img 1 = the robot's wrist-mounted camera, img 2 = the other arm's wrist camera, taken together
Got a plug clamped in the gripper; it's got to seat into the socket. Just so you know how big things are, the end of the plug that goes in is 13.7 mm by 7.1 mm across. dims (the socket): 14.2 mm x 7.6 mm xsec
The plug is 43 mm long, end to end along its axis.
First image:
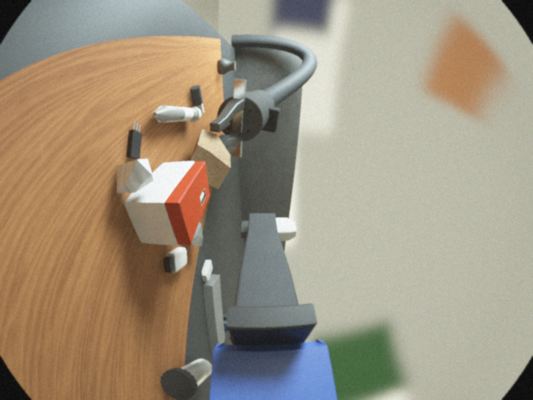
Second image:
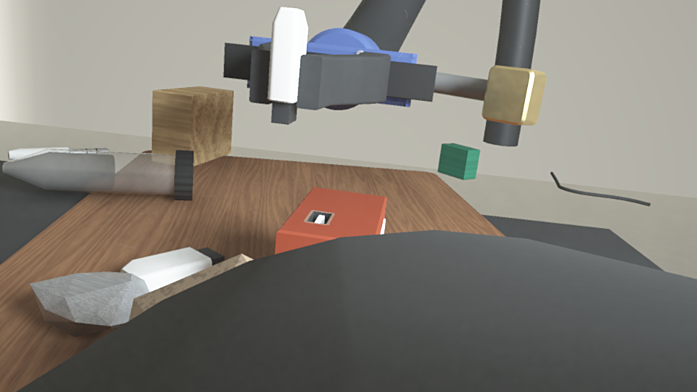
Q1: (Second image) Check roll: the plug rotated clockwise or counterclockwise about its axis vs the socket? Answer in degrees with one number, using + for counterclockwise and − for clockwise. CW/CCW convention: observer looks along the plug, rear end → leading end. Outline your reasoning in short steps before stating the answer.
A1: Across its leading end, its midline runs from [275, 120] to [292, 122]
Matched to the socket, that would run from [275, 120] to [292, 122]
So it's rolled about 0°
=> 0

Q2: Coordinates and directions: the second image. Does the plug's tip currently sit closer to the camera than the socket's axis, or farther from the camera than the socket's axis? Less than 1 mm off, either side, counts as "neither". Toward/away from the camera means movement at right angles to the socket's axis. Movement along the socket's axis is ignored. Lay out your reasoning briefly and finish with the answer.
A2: The second image: leading end at [283, 121], socket at [319, 217]
The first image: leading end at [241, 229], socket at [203, 196]
Let g be the gap along the axis, d the offset away from the second image's camera, and s the offset to the right in the second image
s ≈ -17.1 mm
In the second image it looks 37.0 mm out along the axis: 0.95 g + 0.3 d + 0.01 s = 37.0
In the first image it looks 26.5 mm across the axis (down is positive): 0.67 d - 0.74 s = 26.5
Solving: g = 32.6 mm, d = 20.7 mm
=> Farther

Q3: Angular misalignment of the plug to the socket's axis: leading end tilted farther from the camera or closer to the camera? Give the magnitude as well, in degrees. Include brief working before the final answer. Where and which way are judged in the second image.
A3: If it were straight, the plug would be seen about 82° from end-on
It's seen about 82° from end-on
Its rear end leans 82 - 82 = 0°
=> 0°
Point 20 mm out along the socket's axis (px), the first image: [226, 196]
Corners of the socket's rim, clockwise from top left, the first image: [204, 188], [205, 196], [201, 205], [200, 197]
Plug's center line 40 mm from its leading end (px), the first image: [290, 229]
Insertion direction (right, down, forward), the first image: [-1.00, 0.00, -0.04]
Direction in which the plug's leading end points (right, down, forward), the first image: [-1.00, 0.00, -0.04]
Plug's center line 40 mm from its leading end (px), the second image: [291, 17]
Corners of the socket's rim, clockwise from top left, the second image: [313, 211], [332, 213], [326, 224], [306, 221]
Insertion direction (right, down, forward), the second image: [-0.10, 0.96, 0.26]
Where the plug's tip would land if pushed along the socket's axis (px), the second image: [278, 199]
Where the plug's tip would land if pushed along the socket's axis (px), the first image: [202, 229]

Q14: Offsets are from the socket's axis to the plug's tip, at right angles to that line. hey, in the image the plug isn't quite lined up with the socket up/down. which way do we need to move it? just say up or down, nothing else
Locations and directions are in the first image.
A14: up

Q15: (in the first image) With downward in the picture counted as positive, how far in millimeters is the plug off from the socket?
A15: +26.7 mm
